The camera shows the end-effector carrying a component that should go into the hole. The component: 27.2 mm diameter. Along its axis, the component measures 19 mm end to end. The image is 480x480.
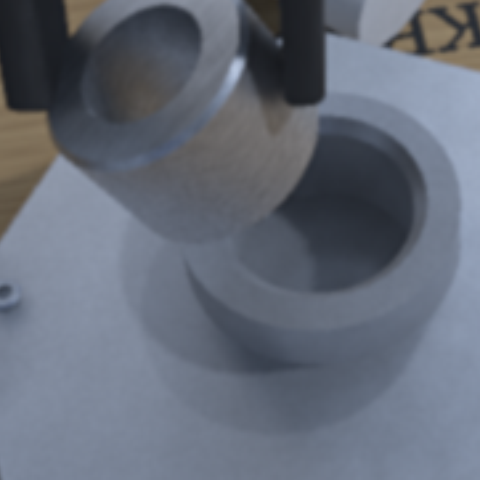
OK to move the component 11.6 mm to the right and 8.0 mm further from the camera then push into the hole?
Not yet. Tilt the component's tail end 22° to the right and 2° further from the camera, pivoting on its lower end. Then make that move, and push it straight in.
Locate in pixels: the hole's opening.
(318, 201)
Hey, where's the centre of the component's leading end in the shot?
(220, 142)
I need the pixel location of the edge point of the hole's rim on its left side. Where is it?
(222, 217)
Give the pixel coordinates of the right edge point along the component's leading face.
(317, 101)
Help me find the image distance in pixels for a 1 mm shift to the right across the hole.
6.9
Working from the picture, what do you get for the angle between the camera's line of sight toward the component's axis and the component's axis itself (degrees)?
43°
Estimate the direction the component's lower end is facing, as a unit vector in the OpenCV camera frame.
[0.43, 0.59, 0.69]
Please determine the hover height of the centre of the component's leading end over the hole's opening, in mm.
26.8 mm
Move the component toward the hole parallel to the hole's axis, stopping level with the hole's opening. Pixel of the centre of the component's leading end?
(244, 261)
